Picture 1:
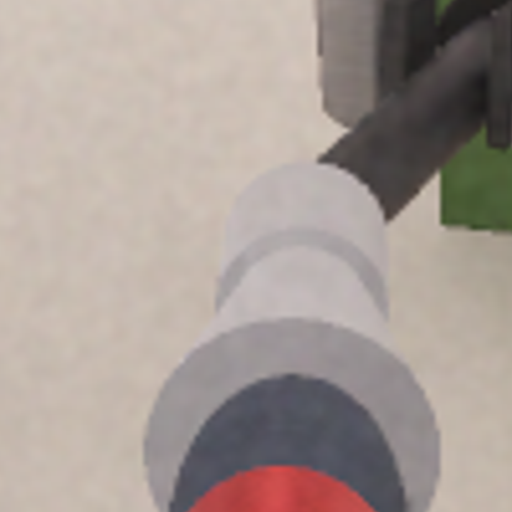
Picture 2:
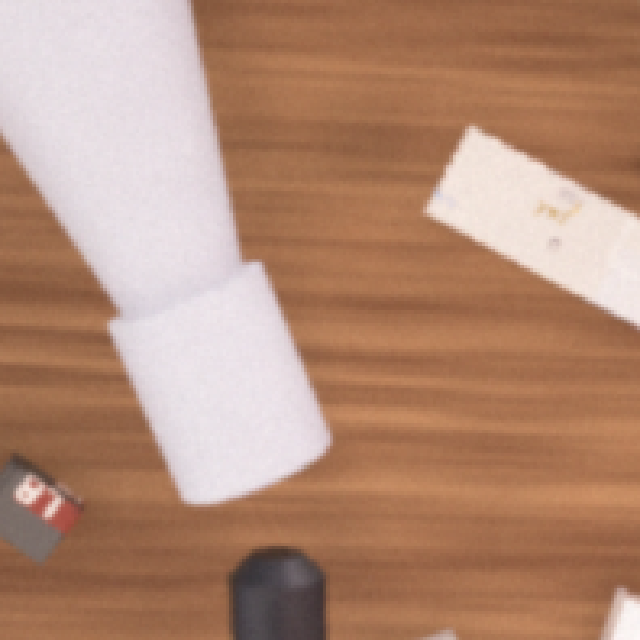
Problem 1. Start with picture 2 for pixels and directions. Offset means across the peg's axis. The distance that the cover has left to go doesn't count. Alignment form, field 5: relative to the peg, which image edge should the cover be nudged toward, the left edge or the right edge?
Right edge

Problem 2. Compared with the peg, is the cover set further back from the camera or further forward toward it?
Further forward

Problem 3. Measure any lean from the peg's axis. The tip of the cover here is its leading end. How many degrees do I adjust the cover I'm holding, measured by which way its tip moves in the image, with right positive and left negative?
-20.2°

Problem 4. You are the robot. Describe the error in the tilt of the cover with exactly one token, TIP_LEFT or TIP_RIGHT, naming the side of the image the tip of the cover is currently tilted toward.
TIP_RIGHT
